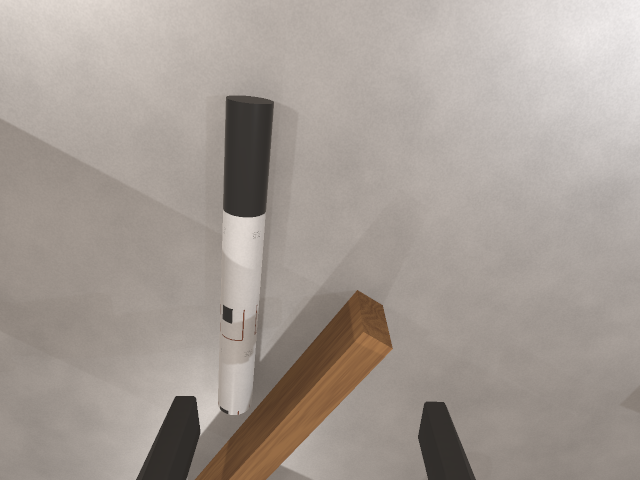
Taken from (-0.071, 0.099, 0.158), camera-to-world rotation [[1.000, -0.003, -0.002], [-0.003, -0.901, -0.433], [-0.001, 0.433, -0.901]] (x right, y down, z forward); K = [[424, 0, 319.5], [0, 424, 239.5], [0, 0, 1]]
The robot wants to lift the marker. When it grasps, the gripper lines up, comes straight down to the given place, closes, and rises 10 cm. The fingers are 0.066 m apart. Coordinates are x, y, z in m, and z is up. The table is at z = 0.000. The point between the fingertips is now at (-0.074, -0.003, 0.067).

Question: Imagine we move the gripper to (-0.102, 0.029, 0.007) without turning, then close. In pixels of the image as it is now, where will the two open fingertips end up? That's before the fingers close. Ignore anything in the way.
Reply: (156, 231) and (324, 236)

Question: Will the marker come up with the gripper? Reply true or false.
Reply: true

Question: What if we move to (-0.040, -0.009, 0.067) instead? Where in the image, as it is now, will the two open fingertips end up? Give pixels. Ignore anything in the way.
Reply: (313, 427) and (530, 432)

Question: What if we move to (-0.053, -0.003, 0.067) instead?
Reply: (269, 414) and (490, 419)

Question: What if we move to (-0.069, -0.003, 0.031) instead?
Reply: (237, 337) and (414, 341)

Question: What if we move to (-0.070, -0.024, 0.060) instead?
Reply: (223, 443) and (421, 447)
